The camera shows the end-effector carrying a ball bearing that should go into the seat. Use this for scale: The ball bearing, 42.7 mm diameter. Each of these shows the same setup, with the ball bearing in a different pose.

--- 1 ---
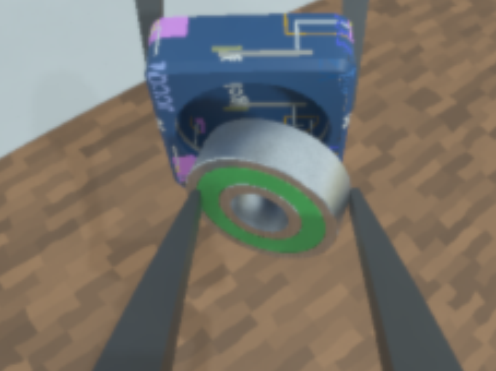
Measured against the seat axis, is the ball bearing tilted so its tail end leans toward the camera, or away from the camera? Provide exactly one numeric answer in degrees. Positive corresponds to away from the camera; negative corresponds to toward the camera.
-6.6
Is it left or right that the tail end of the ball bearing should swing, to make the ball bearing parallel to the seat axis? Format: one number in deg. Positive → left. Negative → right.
-19.4
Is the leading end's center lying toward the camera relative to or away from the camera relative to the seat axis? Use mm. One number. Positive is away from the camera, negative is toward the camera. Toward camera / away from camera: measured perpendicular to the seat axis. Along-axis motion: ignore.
4.4
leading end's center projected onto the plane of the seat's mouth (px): (275, 142)
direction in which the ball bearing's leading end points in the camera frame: [0.34, -0.77, 0.54]

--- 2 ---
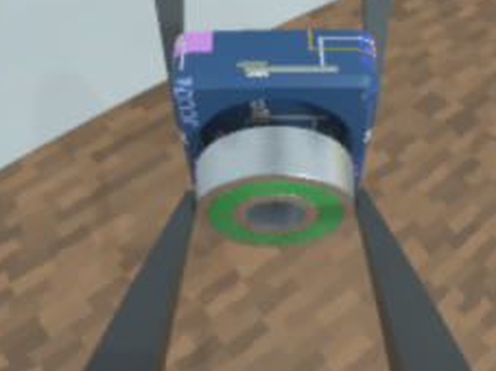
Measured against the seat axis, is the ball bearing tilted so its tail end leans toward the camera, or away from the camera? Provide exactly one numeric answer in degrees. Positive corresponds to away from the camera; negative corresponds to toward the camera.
0.0
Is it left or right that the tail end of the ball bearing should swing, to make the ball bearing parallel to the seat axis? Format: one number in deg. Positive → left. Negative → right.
0.0
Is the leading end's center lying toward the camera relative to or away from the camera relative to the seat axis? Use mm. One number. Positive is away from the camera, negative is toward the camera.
0.0
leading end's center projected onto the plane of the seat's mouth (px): (274, 147)
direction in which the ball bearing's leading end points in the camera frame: [0.01, -0.88, 0.48]

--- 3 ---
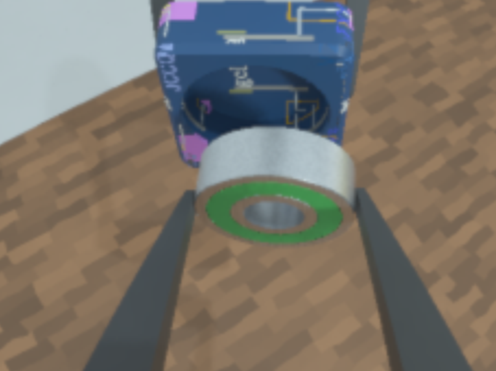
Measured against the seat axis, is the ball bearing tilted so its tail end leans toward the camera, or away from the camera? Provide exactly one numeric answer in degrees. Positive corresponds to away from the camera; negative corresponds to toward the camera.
0.6
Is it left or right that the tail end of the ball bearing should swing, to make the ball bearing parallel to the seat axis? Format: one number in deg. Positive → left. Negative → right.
-2.4
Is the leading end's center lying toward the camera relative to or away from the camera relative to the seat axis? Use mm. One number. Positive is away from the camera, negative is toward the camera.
-0.5
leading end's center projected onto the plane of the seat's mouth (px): (279, 115)
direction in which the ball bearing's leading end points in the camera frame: [0.09, -0.88, 0.47]

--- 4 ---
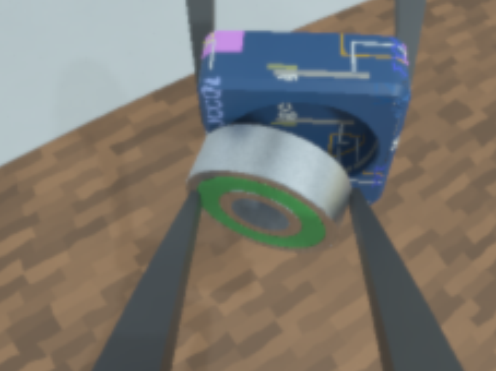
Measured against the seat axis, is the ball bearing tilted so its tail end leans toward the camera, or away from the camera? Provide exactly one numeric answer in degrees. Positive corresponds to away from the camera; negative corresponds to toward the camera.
1.3
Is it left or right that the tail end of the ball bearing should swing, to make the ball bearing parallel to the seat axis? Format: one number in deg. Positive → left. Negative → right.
-15.8
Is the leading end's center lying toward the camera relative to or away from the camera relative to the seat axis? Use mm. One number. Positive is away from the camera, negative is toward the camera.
1.0
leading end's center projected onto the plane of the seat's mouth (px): (277, 152)
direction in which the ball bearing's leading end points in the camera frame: [0.33, -0.84, 0.43]

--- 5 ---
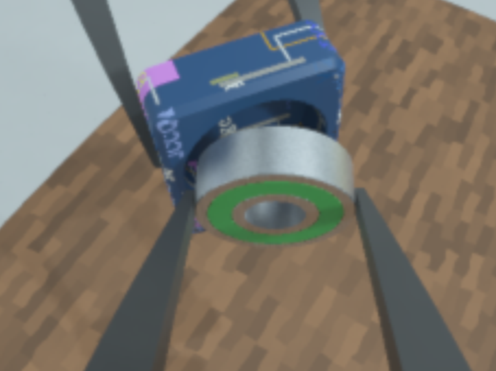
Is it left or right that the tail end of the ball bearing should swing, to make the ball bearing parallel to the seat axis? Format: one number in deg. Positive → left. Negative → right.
-22.0
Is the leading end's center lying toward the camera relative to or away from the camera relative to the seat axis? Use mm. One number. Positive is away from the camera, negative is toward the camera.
-1.5
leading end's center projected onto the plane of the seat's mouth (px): (263, 149)
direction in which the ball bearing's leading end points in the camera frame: [0.01, -0.88, 0.48]
